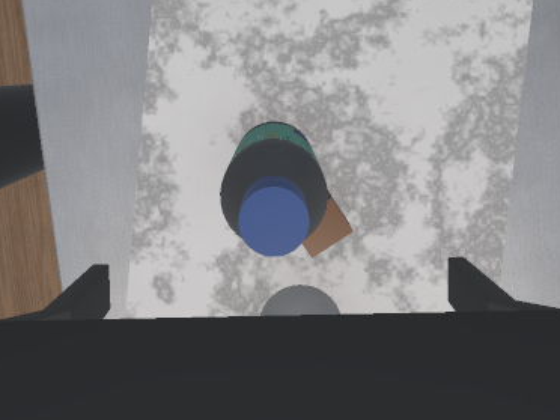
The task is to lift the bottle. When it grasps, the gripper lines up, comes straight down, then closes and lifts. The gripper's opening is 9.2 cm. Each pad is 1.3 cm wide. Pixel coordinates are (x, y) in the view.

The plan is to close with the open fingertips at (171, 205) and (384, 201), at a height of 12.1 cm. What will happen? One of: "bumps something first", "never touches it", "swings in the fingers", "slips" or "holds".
holds
